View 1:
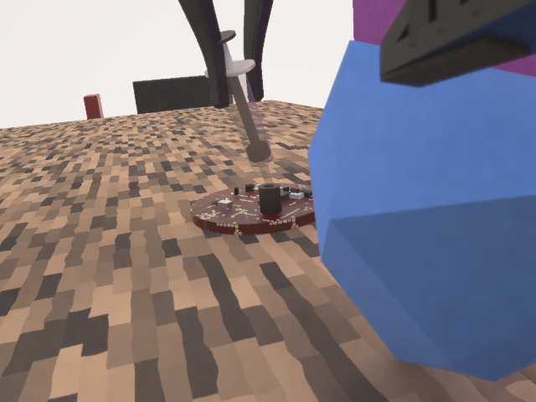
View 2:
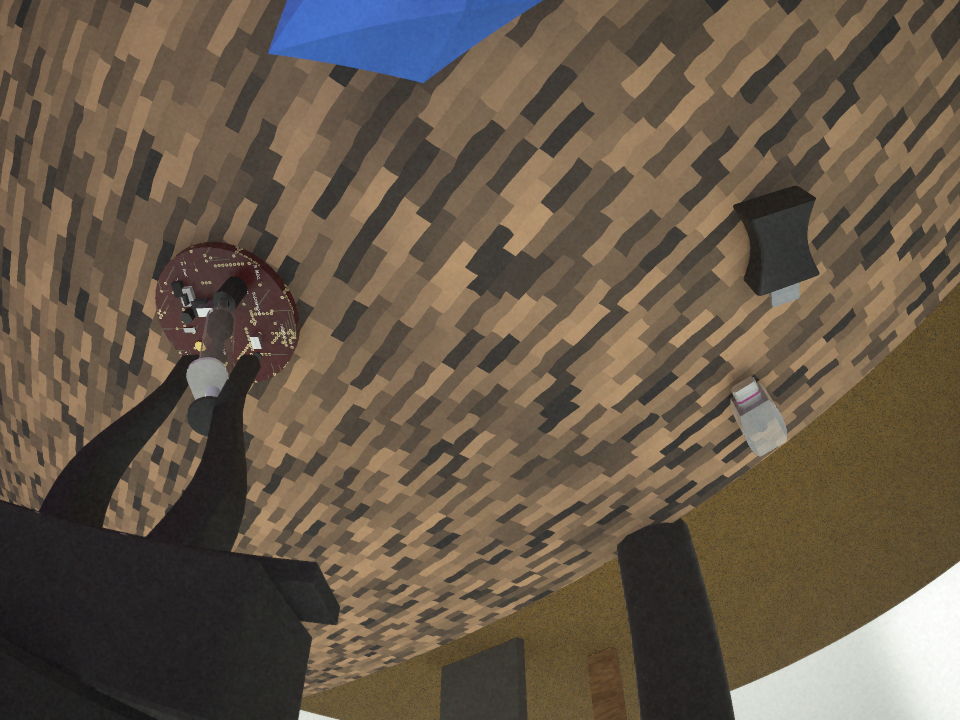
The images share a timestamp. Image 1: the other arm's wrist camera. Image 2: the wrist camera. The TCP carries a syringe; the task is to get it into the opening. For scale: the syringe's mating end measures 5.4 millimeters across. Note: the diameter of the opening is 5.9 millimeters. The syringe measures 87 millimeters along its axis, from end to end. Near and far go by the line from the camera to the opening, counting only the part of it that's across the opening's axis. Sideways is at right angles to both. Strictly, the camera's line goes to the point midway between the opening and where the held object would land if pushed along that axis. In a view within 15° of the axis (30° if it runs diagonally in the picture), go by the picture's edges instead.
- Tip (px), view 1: (270, 184)
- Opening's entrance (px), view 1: (268, 186)
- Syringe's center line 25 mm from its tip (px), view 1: (257, 148)
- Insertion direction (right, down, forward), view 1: [0.08, 0.96, 0.28]
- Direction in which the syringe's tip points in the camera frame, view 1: [0.28, 0.78, 0.56]
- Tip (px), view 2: (223, 301)
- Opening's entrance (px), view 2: (223, 303)
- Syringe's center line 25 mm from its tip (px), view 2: (219, 327)
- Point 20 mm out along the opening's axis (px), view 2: (206, 325)
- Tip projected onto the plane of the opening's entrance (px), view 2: (224, 300)
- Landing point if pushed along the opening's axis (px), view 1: (270, 186)
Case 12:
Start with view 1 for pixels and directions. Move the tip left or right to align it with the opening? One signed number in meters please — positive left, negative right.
0.0007
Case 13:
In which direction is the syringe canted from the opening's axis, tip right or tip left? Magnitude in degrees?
12° right
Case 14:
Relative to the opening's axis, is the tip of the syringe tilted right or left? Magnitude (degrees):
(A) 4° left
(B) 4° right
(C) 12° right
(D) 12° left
C
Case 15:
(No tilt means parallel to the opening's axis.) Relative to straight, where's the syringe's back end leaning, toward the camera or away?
It's leaning toward the camera.
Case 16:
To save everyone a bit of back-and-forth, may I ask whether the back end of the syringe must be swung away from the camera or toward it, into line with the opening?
Away
